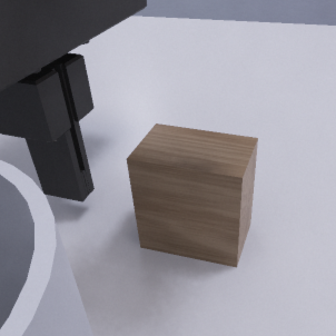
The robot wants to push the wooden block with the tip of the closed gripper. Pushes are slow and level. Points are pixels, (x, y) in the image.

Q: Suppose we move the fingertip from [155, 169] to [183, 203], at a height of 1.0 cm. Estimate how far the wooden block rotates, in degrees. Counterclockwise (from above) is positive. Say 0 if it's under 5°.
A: 21
